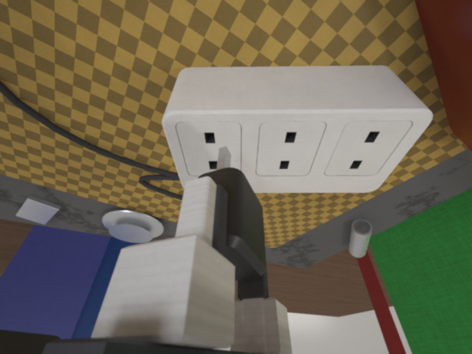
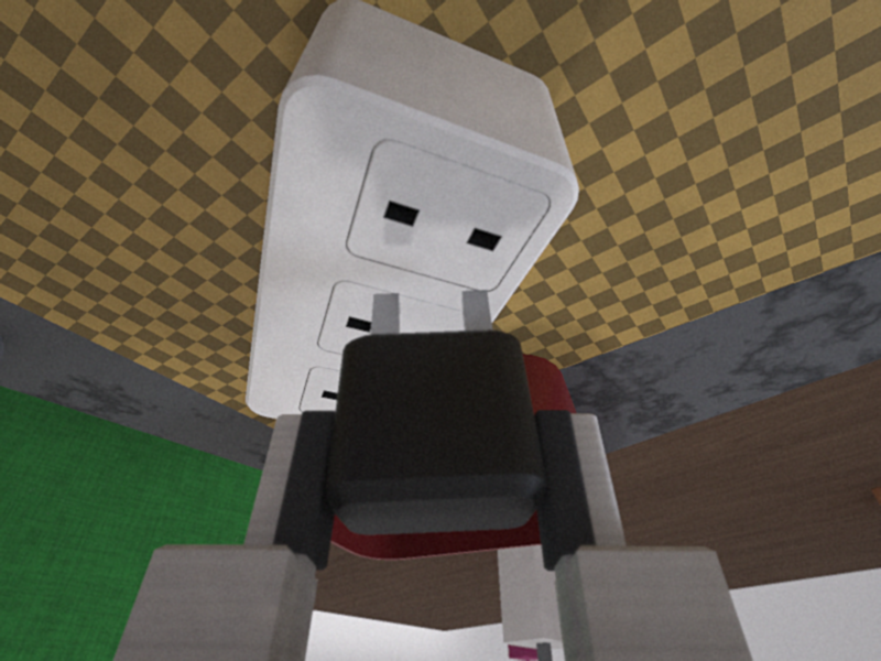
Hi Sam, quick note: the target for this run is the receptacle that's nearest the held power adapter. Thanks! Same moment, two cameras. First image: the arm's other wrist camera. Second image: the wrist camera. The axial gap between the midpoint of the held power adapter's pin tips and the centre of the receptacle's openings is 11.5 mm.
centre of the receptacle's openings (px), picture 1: (211,152)
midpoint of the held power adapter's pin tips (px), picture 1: (233,165)
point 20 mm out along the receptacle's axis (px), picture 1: (208,178)
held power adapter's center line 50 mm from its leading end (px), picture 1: (229,253)
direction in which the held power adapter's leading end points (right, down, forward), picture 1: [0.02, -0.74, 0.67]
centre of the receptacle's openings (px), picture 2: (443,227)
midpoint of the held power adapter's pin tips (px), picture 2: (430,296)
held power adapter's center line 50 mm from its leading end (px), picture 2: (436,490)
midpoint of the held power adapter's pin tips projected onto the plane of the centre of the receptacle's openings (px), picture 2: (431,265)
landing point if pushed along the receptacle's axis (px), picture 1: (233,150)
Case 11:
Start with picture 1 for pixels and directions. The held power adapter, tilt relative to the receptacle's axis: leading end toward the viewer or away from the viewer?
away
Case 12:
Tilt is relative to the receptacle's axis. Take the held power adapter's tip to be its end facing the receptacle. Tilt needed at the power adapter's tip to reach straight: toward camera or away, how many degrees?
Toward, 2°
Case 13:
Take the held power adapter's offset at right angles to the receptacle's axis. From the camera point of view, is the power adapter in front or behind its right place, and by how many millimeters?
In front, 3 mm
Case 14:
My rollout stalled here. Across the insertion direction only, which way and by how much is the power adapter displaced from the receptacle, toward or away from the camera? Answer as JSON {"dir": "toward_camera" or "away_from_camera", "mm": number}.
{"dir": "toward_camera", "mm": 3}
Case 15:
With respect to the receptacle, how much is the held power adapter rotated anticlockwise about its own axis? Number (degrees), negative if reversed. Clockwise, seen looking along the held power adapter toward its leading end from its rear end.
+22
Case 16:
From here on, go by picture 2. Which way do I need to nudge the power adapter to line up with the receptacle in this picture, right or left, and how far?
Right, 3 mm
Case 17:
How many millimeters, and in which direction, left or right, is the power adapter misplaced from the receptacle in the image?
3 mm, left
